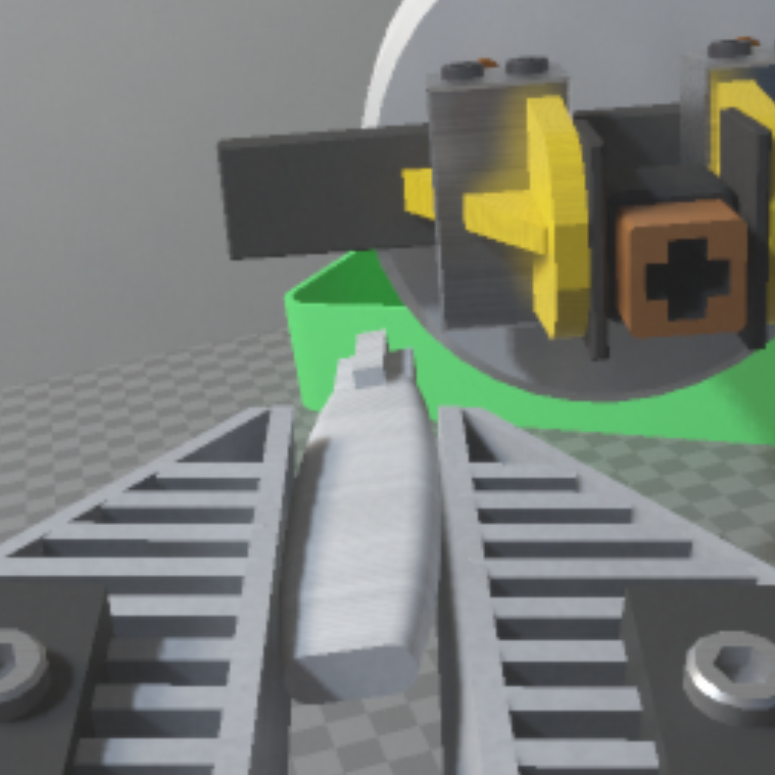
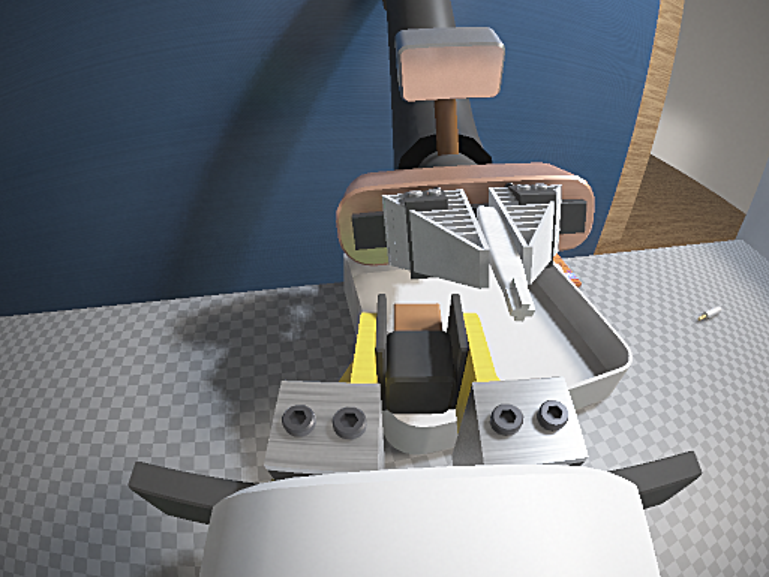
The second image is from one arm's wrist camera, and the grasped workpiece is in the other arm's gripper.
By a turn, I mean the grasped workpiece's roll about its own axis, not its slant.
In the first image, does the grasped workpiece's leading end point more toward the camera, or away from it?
away

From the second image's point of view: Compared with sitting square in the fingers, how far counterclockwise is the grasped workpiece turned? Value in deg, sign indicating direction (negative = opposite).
-10.3
